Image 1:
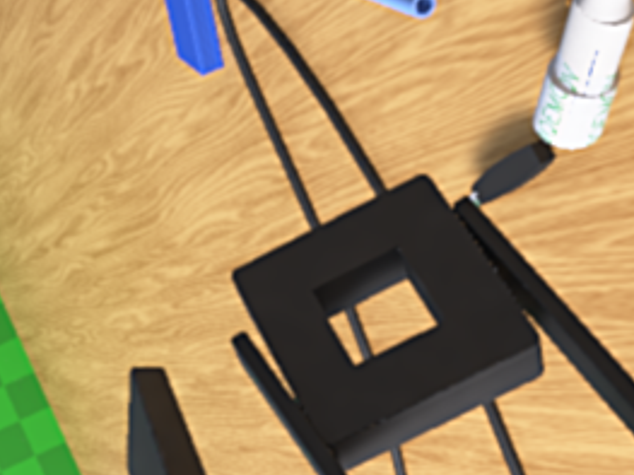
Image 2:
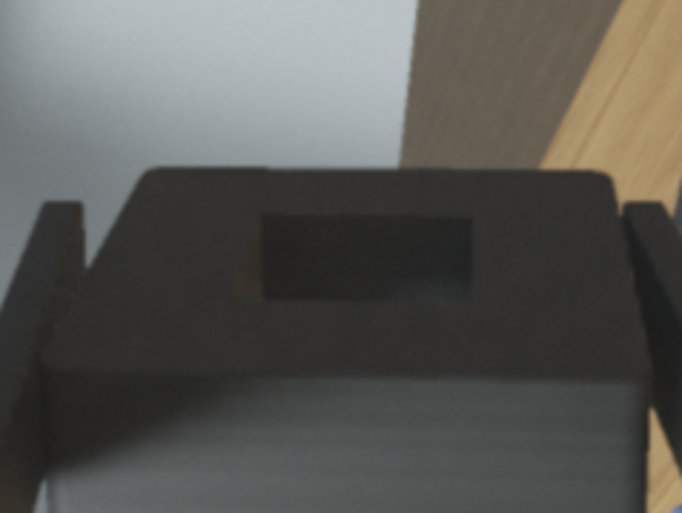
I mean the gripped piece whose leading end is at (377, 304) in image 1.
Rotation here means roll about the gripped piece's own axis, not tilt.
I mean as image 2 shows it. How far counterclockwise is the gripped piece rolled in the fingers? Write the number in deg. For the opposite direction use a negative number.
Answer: -6
